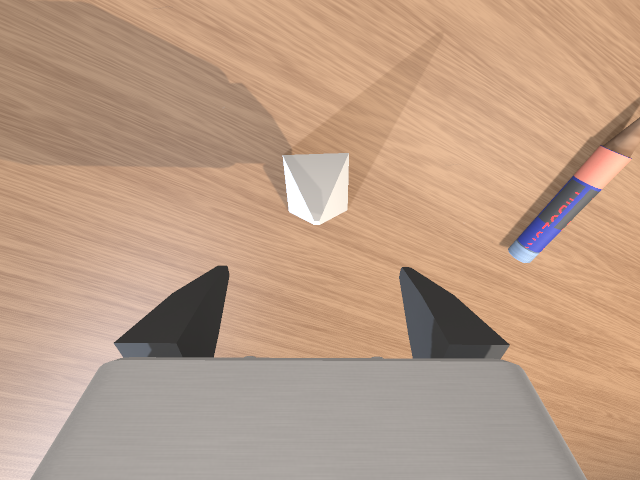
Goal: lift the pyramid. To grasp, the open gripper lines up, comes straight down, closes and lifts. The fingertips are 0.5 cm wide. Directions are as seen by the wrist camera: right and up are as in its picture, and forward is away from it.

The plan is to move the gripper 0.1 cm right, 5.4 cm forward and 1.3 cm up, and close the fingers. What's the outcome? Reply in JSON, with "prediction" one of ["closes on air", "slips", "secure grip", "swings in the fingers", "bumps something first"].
{"prediction": "closes on air"}
